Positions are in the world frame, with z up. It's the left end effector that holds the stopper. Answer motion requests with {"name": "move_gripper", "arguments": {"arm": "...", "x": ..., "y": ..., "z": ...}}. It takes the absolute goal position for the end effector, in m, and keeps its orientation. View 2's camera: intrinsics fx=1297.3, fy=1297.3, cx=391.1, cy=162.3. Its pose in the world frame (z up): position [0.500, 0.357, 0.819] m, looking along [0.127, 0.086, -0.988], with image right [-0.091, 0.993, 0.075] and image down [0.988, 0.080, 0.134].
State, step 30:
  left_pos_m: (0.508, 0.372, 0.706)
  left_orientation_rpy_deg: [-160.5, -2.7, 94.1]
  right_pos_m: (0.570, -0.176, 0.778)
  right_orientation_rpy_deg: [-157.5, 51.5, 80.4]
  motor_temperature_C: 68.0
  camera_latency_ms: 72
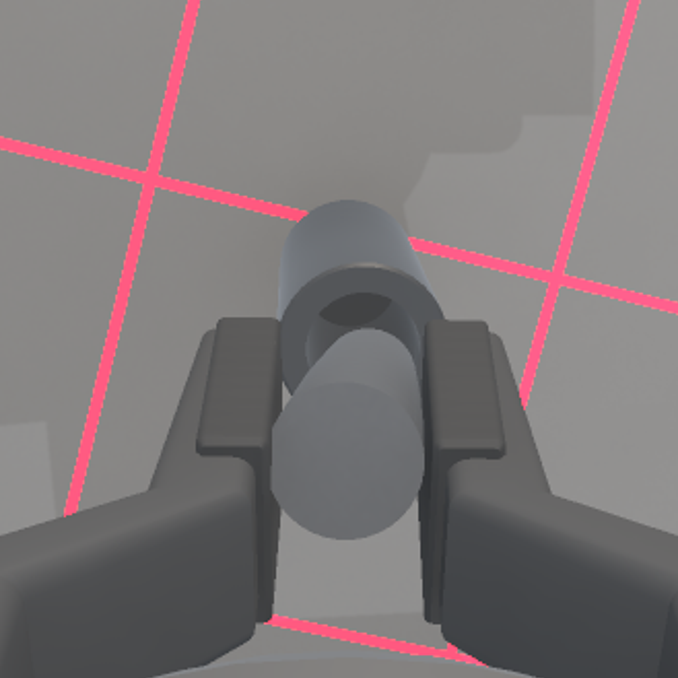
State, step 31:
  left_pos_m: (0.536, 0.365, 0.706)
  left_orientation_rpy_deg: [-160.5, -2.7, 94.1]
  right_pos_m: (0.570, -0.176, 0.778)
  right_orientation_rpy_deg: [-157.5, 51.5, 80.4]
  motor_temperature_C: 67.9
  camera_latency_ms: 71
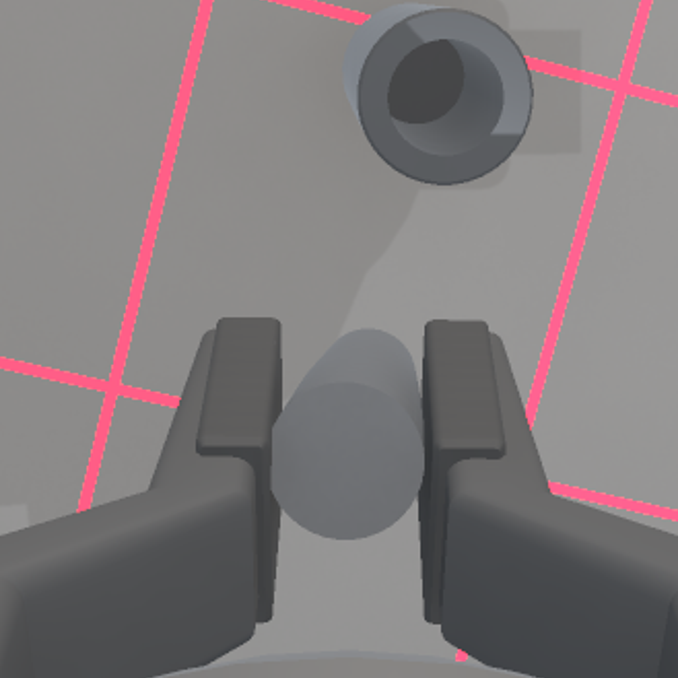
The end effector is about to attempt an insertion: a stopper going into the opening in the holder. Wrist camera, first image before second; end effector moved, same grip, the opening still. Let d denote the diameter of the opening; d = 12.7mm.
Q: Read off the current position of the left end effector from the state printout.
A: (0.536, 0.365, 0.706)
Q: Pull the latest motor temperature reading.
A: 67.9 C
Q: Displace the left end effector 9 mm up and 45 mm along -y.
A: {"name": "move_gripper", "arguments": {"arm": "left", "x": 0.536, "y": 0.320, "z": 0.715}}
